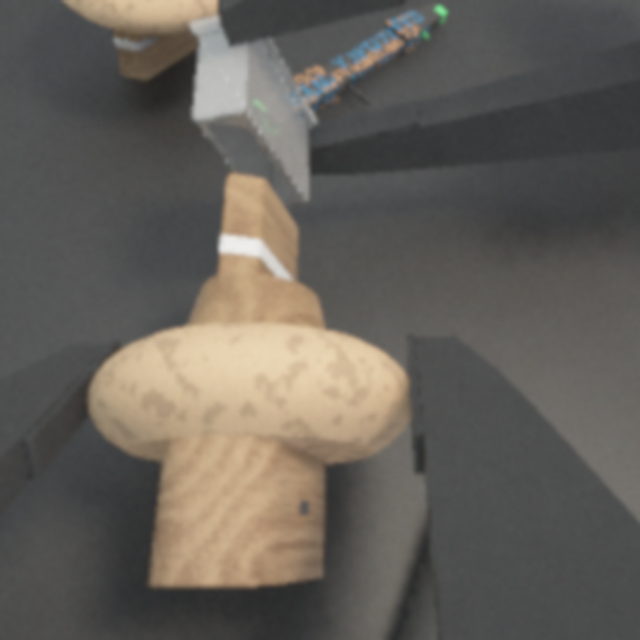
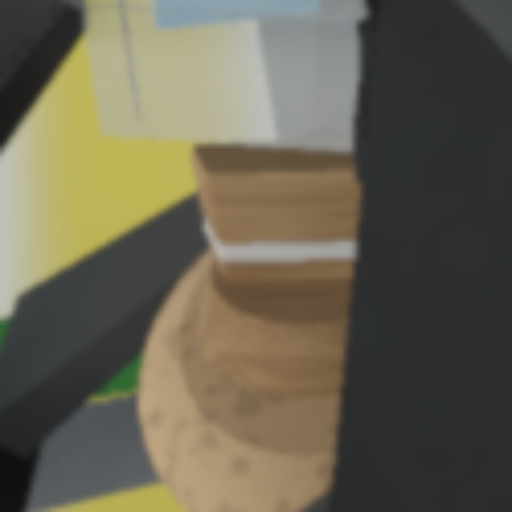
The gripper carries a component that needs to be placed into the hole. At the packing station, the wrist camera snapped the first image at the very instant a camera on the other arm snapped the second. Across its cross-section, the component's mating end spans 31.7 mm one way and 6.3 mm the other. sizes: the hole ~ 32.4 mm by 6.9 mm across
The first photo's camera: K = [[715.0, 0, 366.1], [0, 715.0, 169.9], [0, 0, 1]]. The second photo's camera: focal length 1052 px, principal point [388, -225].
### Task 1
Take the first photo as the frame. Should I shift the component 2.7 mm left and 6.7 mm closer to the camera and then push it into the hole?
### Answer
Not yet. Swing the component's rear end 4.5° closer to the camera, pivoting on its tip. Roll it 4.0° counterclockwise, as seen from its rear end. Then make that move, and slide it straight in.
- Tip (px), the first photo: [268, 206]
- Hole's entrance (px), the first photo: [256, 165]
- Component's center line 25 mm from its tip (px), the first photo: [260, 326]
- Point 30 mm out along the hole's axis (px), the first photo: [250, 307]
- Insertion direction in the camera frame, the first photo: [-0.05, -0.85, 0.53]
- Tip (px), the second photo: [295, 155]
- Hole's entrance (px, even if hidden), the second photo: [240, 120]
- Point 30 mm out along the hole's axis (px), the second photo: [258, 288]
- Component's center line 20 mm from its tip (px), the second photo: [315, 262]
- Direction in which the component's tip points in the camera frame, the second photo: [-0.11, -0.91, -0.40]
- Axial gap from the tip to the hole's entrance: 5.4 mm
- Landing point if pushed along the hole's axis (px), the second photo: [292, 123]
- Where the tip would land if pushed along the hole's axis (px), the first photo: [268, 183]
